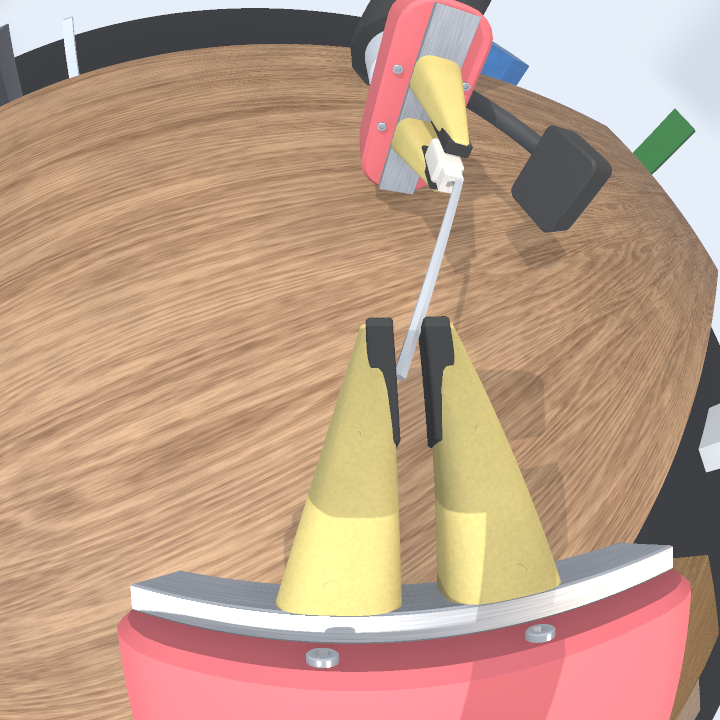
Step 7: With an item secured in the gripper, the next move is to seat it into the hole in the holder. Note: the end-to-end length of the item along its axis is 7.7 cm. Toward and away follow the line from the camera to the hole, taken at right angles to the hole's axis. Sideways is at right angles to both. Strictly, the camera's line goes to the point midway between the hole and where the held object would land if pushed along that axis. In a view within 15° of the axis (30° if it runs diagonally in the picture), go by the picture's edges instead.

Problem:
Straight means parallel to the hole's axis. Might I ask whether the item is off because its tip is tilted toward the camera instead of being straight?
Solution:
No
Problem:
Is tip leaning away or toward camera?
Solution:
away
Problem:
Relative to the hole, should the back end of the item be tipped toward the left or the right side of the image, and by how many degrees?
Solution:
Toward the right side, 16.9 degrees
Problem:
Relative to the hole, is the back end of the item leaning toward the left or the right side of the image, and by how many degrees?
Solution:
Toward the left side, 16.9 degrees
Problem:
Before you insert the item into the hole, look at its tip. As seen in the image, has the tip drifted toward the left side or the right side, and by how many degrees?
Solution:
The right side, 16.9 degrees
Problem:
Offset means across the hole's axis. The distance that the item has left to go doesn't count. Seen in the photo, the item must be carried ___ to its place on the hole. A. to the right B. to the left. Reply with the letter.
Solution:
B
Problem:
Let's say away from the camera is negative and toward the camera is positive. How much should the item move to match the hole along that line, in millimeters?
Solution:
-1.7 mm
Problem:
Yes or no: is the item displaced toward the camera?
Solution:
Yes
